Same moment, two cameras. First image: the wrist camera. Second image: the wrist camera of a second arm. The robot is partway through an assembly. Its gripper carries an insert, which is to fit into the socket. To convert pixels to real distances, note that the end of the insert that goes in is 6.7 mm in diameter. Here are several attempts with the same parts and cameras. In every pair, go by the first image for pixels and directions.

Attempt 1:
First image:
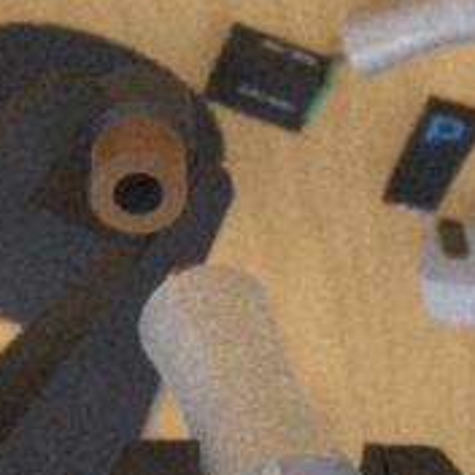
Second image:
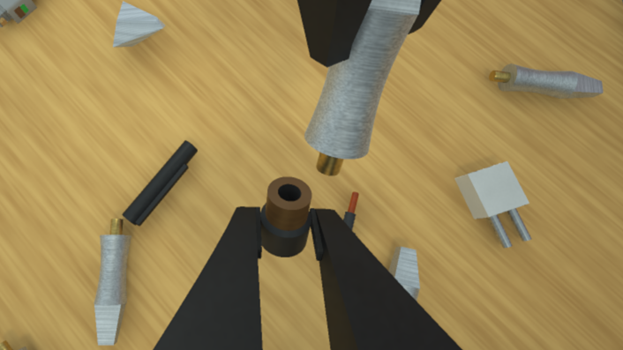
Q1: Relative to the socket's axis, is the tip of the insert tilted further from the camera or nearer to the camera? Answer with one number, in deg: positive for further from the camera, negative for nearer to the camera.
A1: +5

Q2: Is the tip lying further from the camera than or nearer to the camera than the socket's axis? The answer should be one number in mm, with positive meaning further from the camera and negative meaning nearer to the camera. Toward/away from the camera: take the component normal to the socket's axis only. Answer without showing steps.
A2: +6.6

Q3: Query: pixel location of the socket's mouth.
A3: x=138, y=194

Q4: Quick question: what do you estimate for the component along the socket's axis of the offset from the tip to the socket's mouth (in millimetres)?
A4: 11.3

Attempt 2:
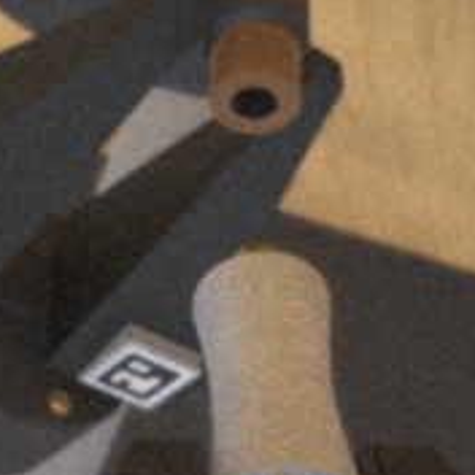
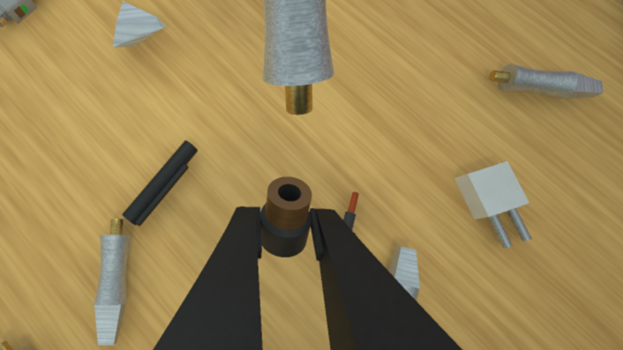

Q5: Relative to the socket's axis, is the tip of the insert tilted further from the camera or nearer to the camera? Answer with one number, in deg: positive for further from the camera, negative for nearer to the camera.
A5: +18

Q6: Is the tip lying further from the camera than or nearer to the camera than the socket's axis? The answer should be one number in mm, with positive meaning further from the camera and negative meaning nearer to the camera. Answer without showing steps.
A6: -1.4

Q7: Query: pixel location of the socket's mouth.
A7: x=254, y=103

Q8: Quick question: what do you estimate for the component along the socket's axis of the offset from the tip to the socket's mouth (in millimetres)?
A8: 29.6

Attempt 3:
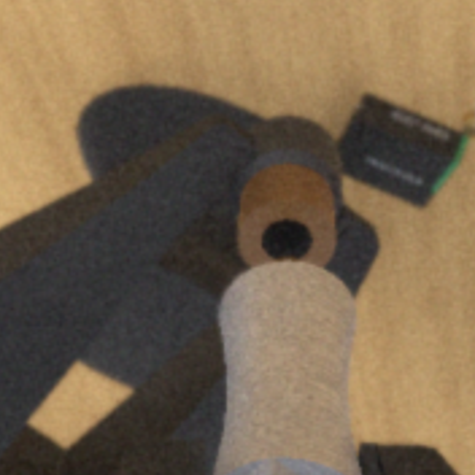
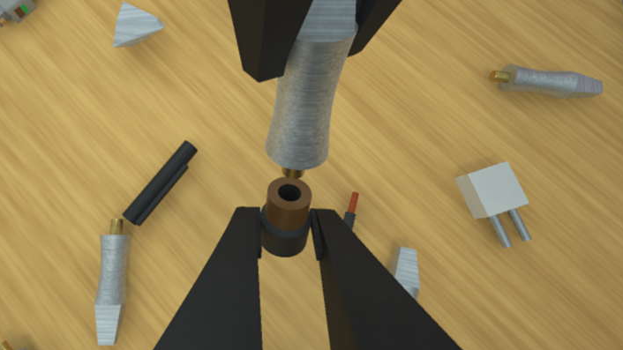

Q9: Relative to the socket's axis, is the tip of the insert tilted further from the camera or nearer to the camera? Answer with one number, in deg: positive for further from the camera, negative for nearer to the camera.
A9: 0

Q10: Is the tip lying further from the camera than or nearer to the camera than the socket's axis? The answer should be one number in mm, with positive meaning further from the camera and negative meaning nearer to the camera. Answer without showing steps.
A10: -0.1

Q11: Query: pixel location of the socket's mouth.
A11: x=286, y=240

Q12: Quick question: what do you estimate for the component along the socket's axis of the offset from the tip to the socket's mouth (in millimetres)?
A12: 9.2

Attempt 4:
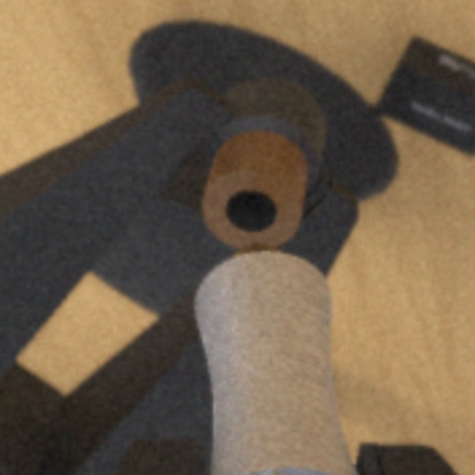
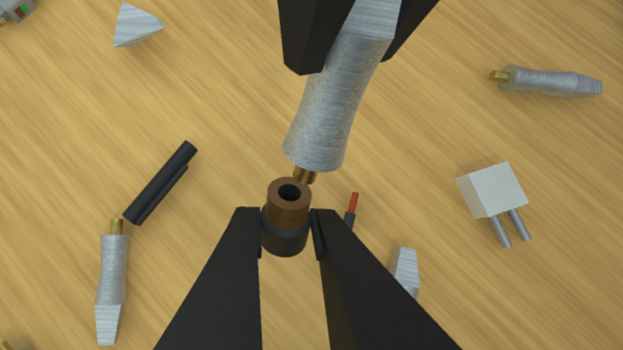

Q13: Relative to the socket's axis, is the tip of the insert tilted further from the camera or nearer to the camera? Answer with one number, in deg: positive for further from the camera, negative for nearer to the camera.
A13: +2

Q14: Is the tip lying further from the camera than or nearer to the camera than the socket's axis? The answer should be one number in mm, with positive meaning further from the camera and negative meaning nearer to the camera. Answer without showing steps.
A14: +2.3

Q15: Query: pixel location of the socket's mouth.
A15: x=251, y=211

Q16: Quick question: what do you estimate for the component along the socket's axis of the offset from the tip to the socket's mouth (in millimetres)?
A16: 7.7

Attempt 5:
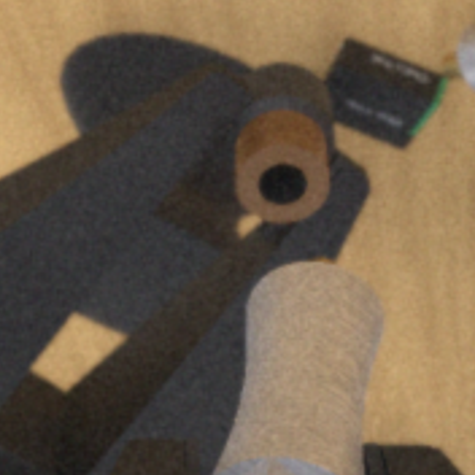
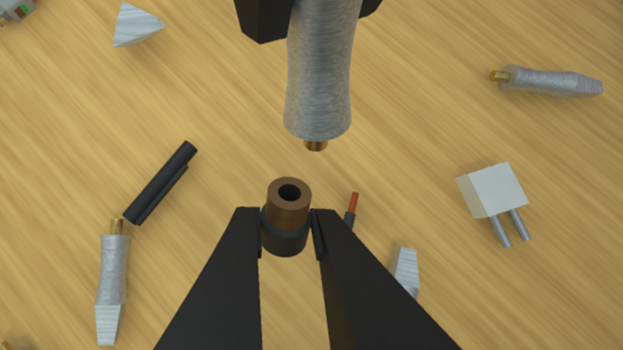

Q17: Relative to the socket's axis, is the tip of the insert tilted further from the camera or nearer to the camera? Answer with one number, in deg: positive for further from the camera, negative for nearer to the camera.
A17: +3

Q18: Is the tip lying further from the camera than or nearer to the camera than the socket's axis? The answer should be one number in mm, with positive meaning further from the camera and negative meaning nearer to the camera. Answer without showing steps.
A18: +2.9

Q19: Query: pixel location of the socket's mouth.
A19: x=282, y=184

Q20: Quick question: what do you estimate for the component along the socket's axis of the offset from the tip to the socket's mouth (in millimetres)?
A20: 19.1
